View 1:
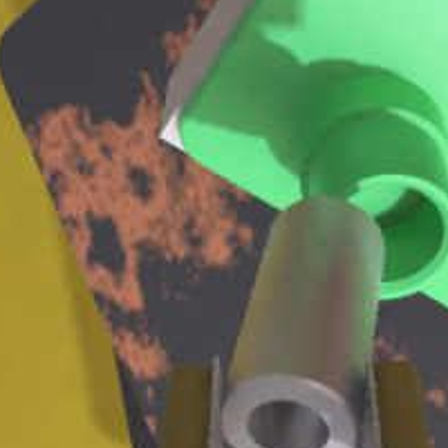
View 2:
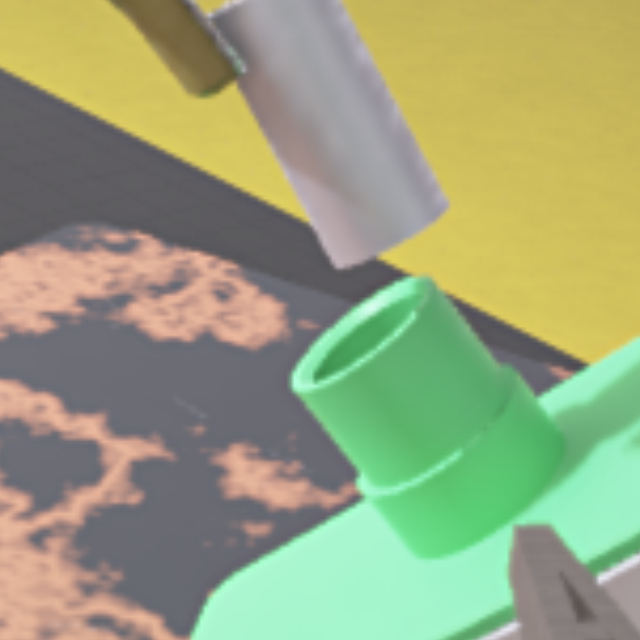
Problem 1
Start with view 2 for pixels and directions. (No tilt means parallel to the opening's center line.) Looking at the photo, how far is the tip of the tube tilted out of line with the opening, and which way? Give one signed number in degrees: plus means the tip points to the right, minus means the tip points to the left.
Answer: -9°
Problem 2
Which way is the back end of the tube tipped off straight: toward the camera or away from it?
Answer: The back end is tipped away from the camera.
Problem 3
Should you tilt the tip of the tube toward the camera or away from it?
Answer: away
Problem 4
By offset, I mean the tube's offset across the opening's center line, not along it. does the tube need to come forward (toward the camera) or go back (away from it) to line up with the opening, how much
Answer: back, 3 mm
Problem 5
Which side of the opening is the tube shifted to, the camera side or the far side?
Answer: The camera side, 3 mm.
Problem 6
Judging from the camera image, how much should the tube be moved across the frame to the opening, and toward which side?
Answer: 14 mm toward the left
